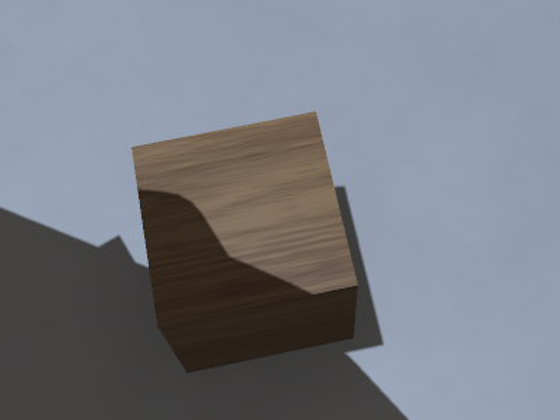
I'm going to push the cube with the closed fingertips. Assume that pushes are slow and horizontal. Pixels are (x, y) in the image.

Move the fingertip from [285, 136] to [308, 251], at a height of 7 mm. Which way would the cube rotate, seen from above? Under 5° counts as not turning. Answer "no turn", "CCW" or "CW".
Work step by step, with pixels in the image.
In the image, it goes mostly down.
The center of mass is at [248, 248]. Projected to the push's height, it's at [254, 270].
The push's line passes right of the center of mass.
Pushing down, right of the center of mass, turns it clockwise.
Answer: CW
